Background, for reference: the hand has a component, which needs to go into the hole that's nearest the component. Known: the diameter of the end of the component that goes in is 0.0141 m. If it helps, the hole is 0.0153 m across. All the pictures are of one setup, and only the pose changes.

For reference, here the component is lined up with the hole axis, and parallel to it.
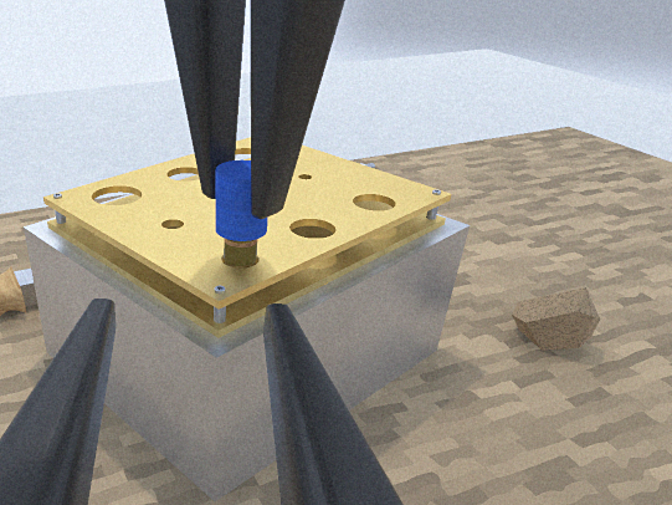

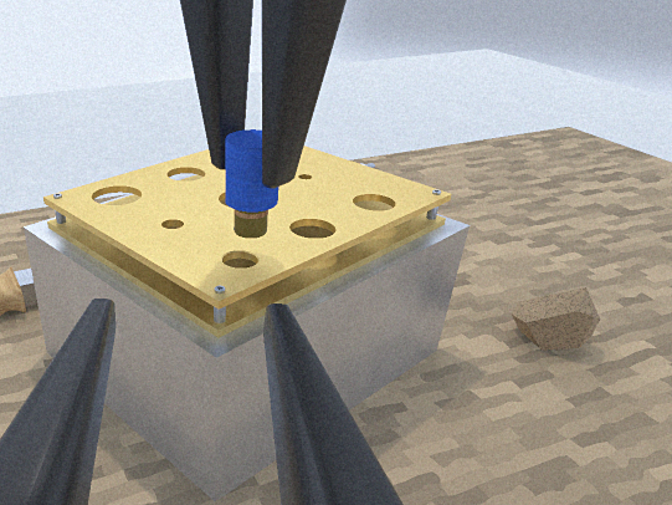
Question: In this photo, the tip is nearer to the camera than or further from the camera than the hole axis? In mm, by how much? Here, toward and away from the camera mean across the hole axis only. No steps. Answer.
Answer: further, 3.9 mm
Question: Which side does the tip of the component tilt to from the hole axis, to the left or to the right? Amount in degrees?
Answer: 0 degrees
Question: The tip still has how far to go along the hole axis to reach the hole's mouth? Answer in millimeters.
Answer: 11.2 mm

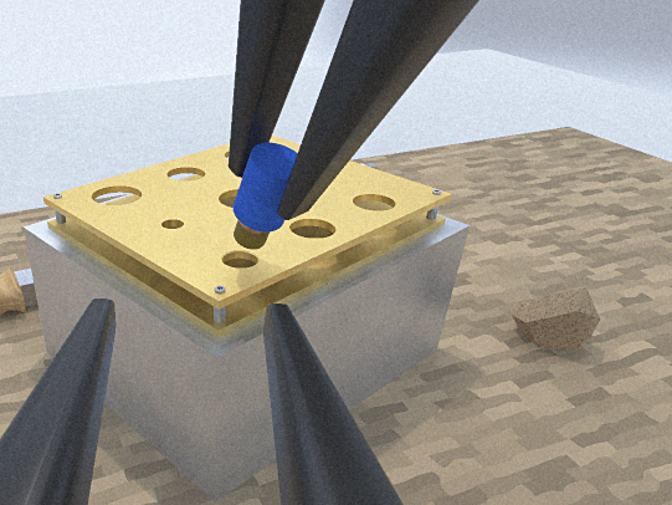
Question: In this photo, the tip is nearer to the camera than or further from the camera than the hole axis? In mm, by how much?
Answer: nearer, 0.7 mm
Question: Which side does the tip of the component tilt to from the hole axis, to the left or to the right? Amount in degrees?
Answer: left, 14 degrees
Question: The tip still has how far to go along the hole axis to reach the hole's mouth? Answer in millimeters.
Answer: 10.3 mm

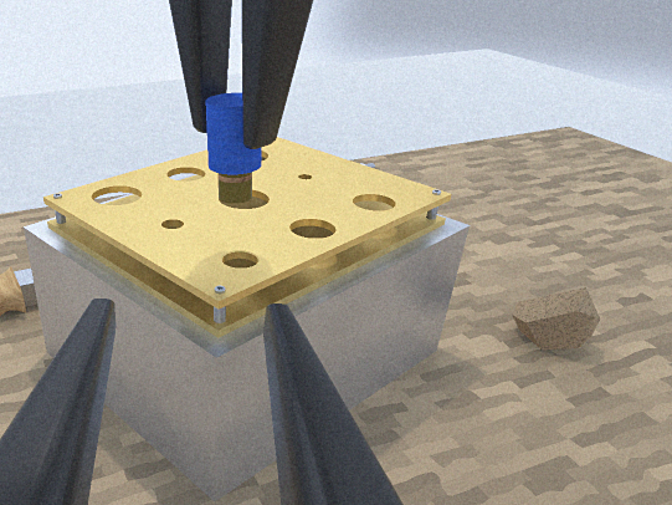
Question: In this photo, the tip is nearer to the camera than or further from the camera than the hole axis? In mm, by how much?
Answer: further, 9.1 mm
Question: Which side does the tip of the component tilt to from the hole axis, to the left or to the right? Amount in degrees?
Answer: right, 2 degrees
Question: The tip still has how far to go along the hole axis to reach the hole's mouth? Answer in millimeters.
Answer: 23.9 mm

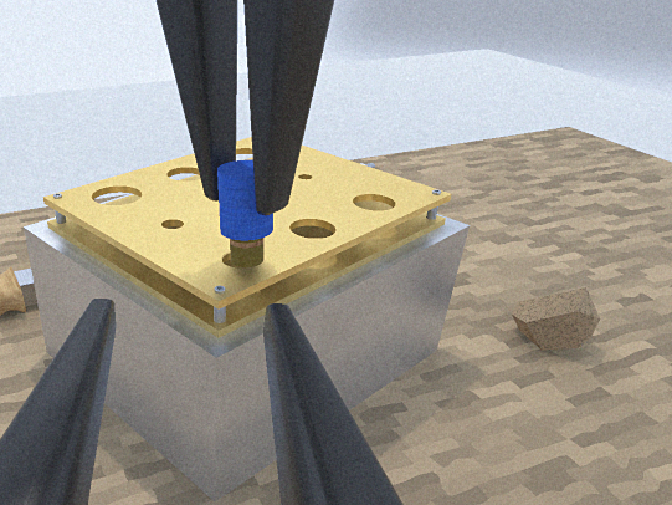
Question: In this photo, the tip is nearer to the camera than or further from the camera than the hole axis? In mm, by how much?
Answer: nearer, 4.8 mm
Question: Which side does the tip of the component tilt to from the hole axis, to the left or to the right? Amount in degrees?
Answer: right, 3 degrees
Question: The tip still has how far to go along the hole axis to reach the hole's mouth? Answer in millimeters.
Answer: 1.9 mm

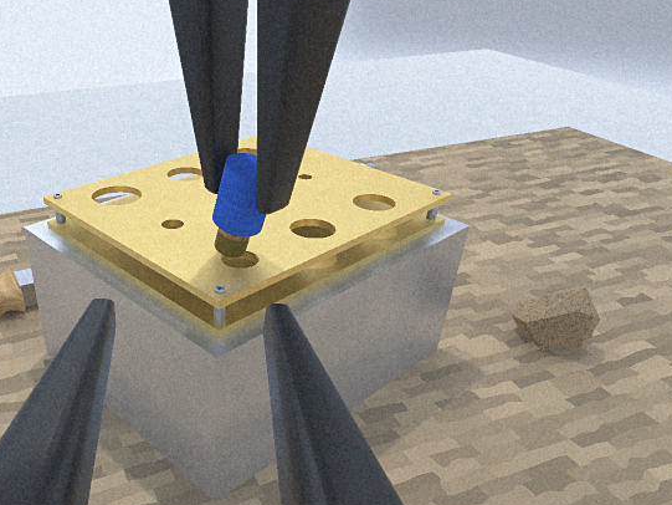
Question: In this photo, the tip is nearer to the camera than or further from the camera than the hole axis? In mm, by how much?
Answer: further, 5.5 mm
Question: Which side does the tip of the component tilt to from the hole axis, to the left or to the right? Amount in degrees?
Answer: left, 12 degrees
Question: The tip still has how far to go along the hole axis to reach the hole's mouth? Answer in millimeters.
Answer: 2.1 mm

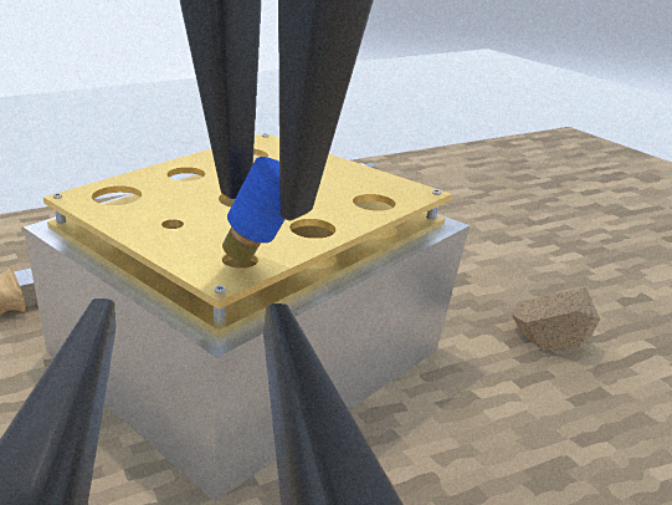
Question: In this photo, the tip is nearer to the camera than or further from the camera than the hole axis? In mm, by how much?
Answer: nearer, 1.4 mm
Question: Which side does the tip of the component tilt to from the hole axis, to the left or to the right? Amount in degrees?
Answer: left, 24 degrees
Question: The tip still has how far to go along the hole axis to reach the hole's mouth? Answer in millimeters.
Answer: 4.1 mm

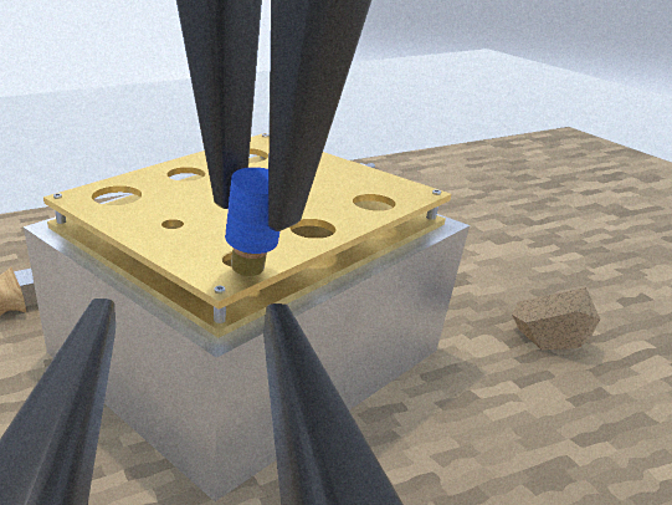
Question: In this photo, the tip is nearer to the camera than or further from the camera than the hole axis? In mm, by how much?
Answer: nearer, 8.7 mm
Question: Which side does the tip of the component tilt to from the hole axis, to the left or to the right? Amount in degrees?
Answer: left, 5 degrees
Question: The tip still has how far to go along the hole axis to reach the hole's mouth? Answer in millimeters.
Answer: 1.0 mm
